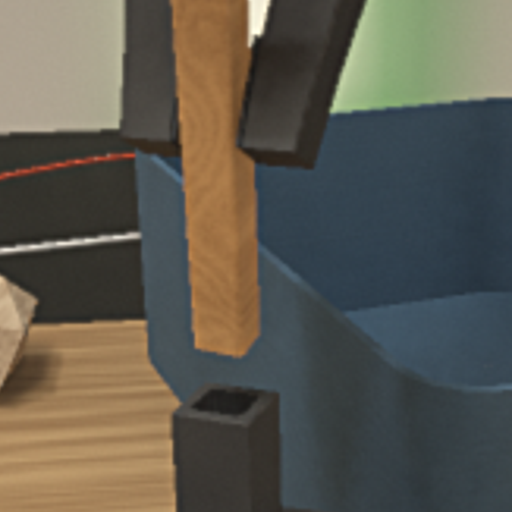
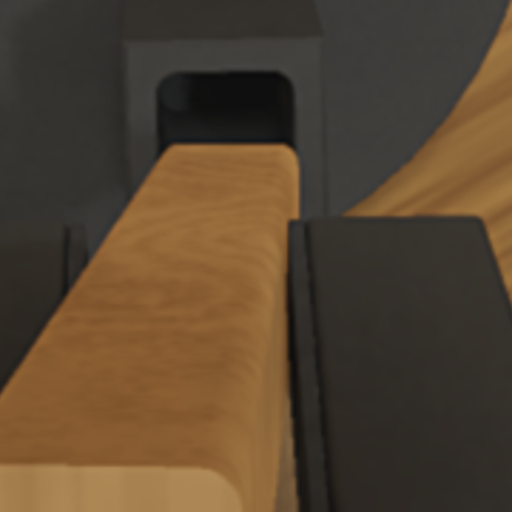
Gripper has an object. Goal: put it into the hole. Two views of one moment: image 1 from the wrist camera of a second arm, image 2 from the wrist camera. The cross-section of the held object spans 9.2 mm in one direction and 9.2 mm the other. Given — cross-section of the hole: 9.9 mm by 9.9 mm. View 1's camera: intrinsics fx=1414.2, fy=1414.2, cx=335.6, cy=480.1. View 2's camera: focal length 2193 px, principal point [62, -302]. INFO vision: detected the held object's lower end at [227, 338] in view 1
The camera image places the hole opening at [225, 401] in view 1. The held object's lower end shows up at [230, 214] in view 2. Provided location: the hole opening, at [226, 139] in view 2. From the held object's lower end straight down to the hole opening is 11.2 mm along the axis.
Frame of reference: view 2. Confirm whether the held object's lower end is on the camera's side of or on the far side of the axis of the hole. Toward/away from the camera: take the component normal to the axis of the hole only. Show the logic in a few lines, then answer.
View 2: tip at [230, 214], hole at [226, 139]
View 1: tip at [227, 338], hole at [225, 401]
Let g be the gap along the axis, d the offset away from view 2's camera, and s the offset to the right in view 2
s ≈ -0.2 mm
In view 2 it looks 4.9 mm out along the axis: 0.29 g + 0.96 d = 4.9
In view 1 it looks 10.8 mm out along the axis: 0.91 g + 0.38 d + 0.14 s = 10.8
Solving: g = 11.2 mm, d = 1.7 mm
Answer: Far side

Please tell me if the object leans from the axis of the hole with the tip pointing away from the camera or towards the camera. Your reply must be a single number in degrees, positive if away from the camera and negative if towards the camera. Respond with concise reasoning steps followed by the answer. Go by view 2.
If it were straight, the object would be seen about 19° from end-on
It's seen about 9° from end-on
Its rear end leans 19 - 9 = 10° towards the camera, so its tip points away from the camera
Answer: 10

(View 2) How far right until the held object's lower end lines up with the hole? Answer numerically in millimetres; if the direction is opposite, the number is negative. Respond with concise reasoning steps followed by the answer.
Tip at [230, 214], hole at [226, 139]
Gap along the axis ≈ 11.2 mm
Pushed straight in, it lands at [225, 162]
Its miss has a component of 2.5 px left
Scale that way ≈ 13.9 px/mm
Offset = 2.5 / 13.9 = 0.2 mm
Answer: 0.2
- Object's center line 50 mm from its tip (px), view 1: [213, 59]
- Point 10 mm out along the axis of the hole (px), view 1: [223, 348]
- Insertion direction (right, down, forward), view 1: [0.00, 0.89, 0.46]
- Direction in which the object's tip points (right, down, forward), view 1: [-0.01, 0.78, 0.63]
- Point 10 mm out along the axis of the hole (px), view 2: [230, 183]
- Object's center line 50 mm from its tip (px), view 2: [174, 377]
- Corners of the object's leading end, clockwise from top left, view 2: [160, 144], [297, 144], [301, 284], [163, 283]
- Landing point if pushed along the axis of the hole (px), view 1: [229, 397]
